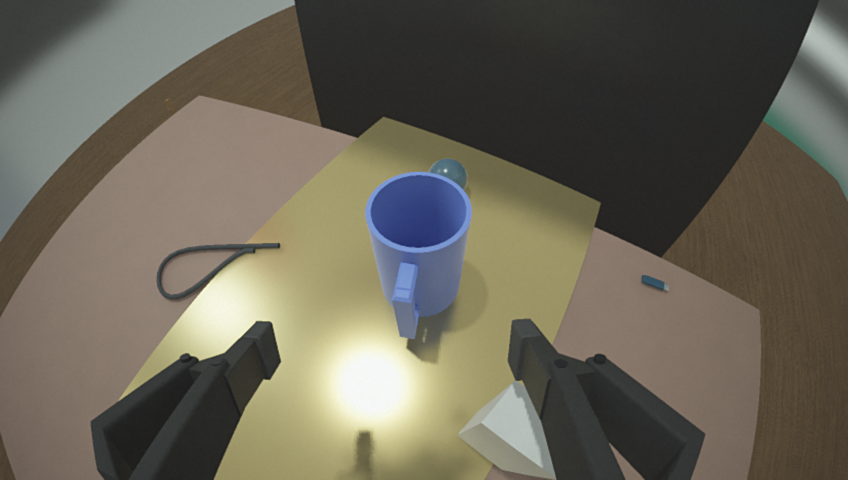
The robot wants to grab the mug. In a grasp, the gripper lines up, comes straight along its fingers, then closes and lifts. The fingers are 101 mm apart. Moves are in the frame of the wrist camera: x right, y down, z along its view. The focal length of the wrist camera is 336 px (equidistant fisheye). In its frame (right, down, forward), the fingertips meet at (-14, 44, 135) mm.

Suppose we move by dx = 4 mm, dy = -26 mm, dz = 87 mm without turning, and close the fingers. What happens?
It's held firmly, and lifts cleanly.

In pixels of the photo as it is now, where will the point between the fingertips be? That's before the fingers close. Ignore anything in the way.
(407, 267)

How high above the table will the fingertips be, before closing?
85 mm
